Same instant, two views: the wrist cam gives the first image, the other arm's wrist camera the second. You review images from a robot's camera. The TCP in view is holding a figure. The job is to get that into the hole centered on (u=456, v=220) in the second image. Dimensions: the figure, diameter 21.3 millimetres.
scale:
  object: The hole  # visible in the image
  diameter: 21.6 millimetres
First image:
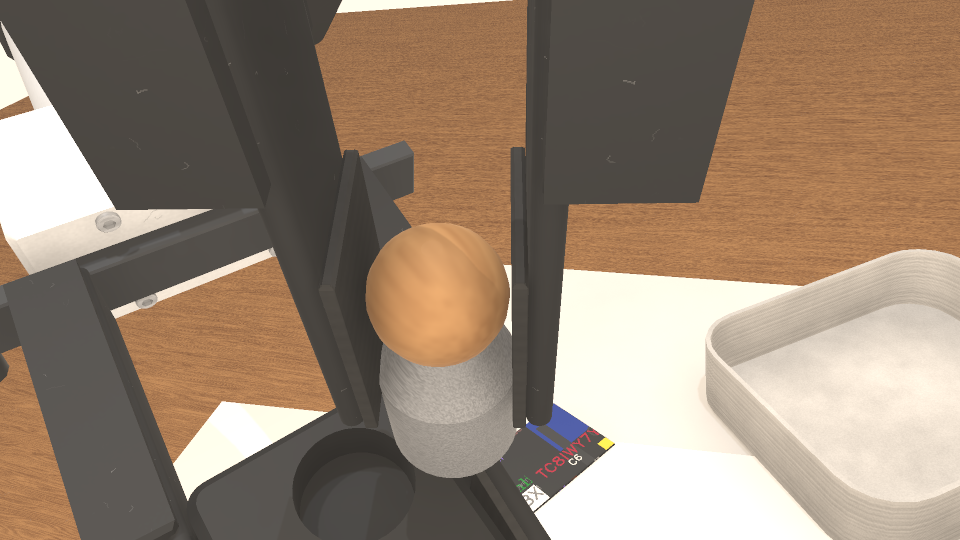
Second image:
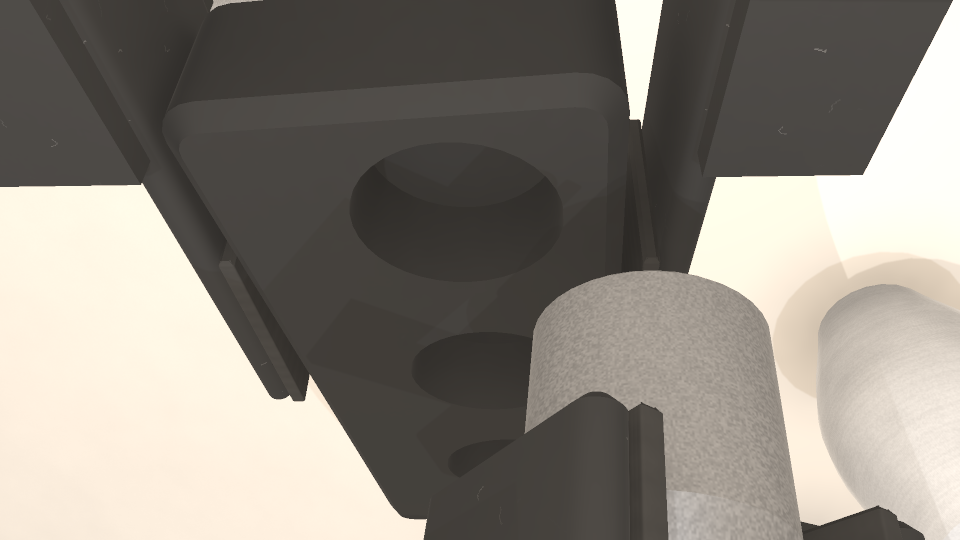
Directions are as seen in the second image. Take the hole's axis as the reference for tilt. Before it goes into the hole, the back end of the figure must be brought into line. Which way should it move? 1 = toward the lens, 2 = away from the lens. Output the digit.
2
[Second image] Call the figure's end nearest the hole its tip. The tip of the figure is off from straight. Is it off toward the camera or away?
away
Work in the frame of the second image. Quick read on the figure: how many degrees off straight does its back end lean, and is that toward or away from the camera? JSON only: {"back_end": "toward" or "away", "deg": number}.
{"back_end": "toward", "deg": 4}
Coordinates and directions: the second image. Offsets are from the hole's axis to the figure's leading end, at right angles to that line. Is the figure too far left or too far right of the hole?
right
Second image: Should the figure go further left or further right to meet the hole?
left
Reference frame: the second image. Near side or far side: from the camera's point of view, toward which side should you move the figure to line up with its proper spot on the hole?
Near side
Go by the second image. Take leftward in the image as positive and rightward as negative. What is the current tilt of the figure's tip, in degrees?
-5°
